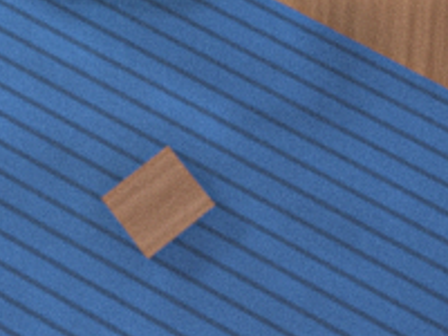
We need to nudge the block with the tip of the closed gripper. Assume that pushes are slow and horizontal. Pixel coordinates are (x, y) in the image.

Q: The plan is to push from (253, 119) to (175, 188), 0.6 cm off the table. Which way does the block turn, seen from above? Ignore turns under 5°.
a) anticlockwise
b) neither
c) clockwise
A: b
